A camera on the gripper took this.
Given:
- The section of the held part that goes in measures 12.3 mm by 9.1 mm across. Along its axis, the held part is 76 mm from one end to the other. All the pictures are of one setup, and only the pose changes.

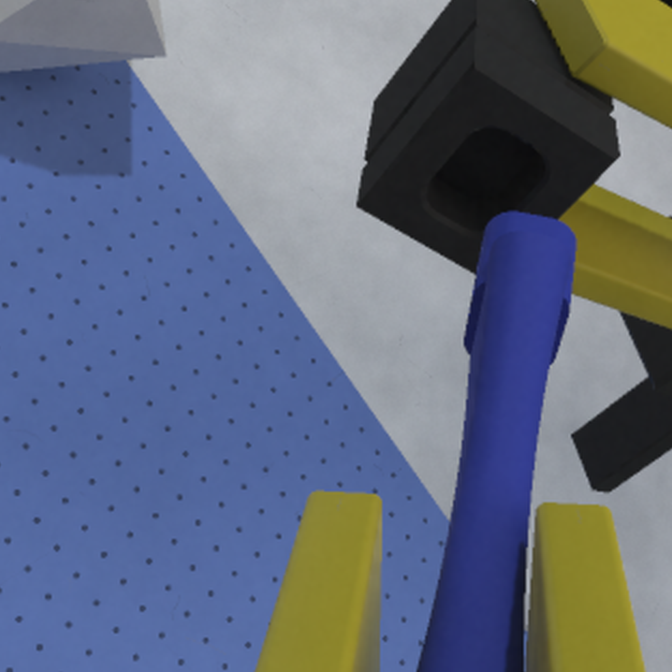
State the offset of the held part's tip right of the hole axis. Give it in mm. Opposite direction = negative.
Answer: 4.2
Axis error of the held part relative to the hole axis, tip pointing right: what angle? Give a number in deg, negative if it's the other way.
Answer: 6
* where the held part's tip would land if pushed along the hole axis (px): (524, 207)

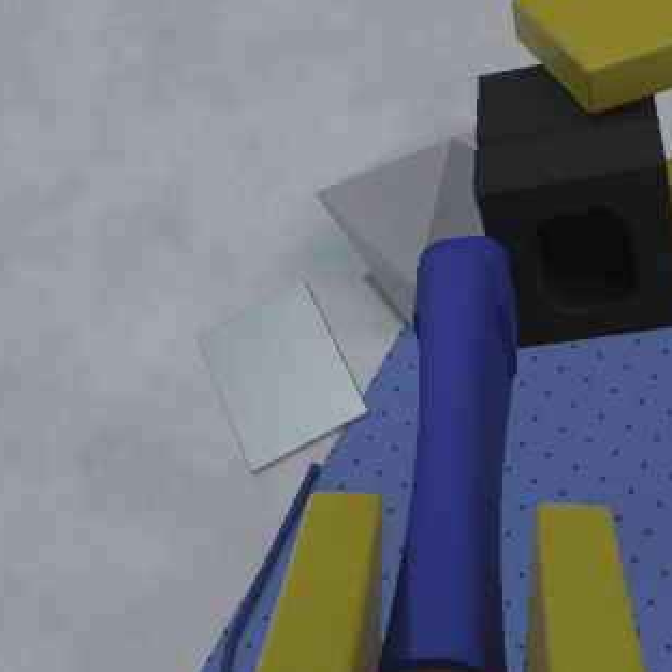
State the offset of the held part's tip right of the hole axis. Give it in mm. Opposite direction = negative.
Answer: -11.8
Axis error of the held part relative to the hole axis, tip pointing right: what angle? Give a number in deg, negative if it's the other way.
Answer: 0
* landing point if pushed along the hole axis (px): (469, 280)

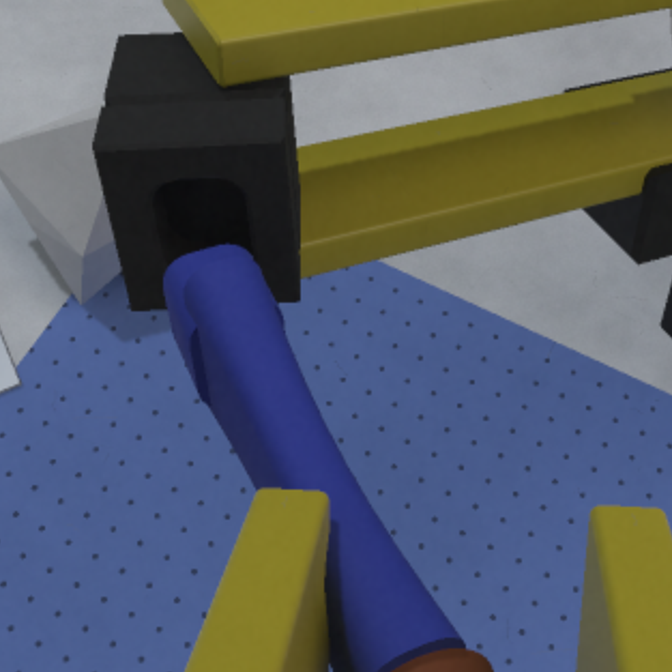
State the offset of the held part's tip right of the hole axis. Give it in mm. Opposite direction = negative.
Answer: 1.3
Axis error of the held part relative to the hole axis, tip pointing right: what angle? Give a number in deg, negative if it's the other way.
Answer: -20
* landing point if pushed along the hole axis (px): (214, 251)

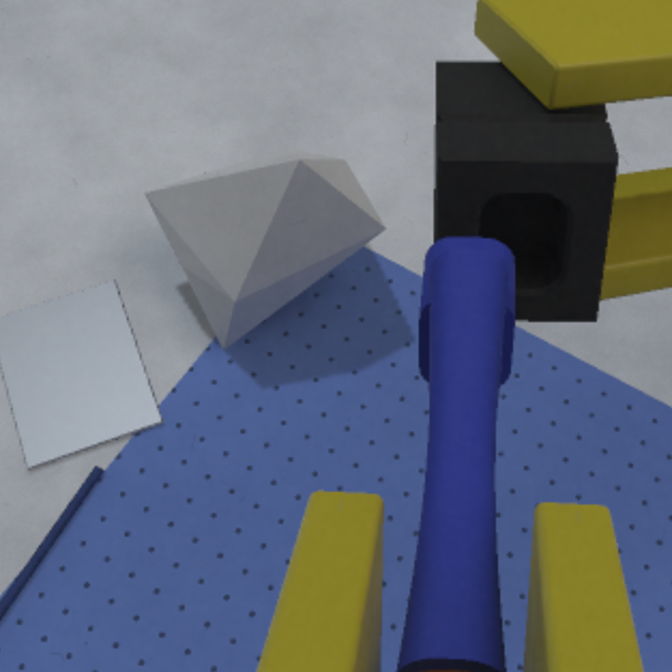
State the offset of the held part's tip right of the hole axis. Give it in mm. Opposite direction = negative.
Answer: -5.9
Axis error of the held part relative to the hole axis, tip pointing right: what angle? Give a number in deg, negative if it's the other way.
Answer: 4
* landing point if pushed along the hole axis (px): (466, 246)

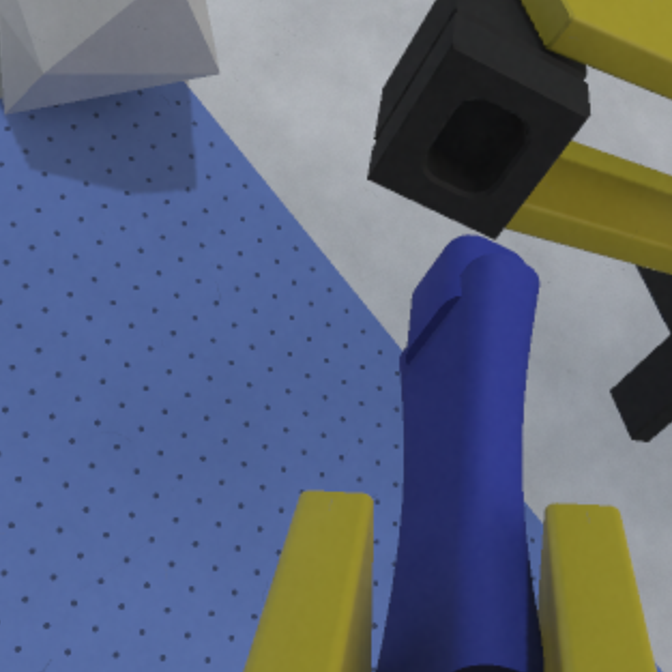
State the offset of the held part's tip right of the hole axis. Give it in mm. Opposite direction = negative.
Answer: 0.0
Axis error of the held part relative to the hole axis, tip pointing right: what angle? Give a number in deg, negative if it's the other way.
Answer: 0
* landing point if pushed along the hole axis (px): (475, 150)

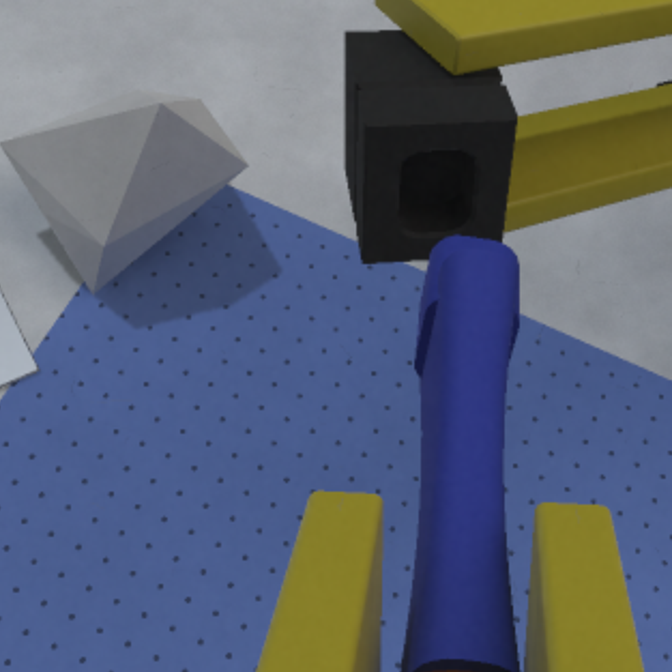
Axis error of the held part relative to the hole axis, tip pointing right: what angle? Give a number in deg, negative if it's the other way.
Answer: 12
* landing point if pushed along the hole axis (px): (429, 145)
